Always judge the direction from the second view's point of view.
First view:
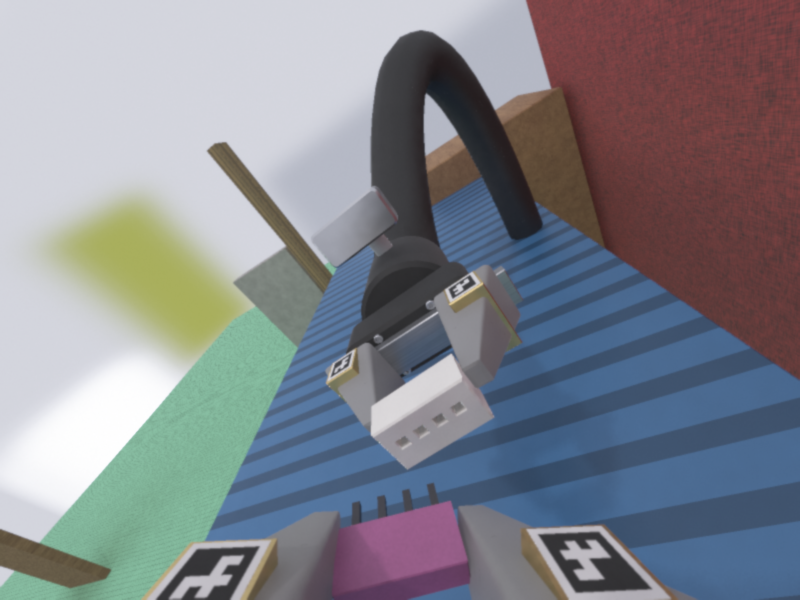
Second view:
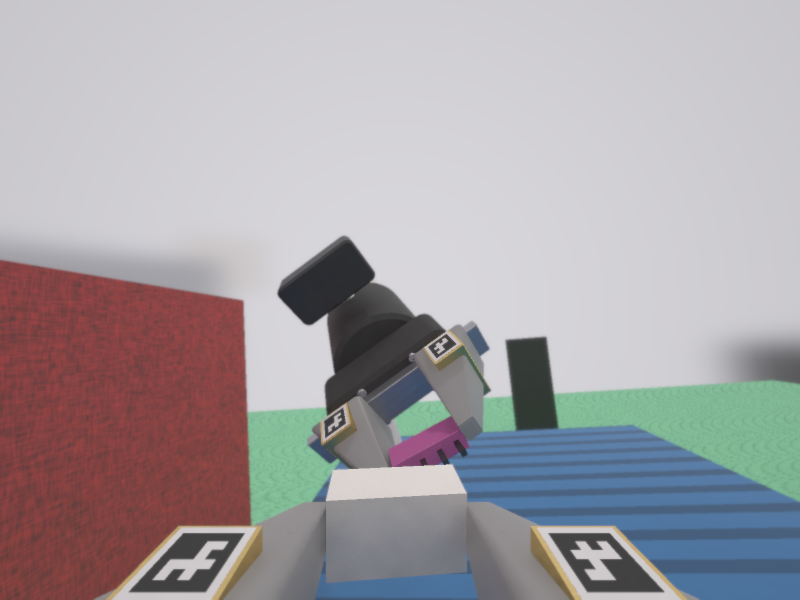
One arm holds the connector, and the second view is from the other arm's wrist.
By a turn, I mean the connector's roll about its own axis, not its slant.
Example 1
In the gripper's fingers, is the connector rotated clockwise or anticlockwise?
Clockwise
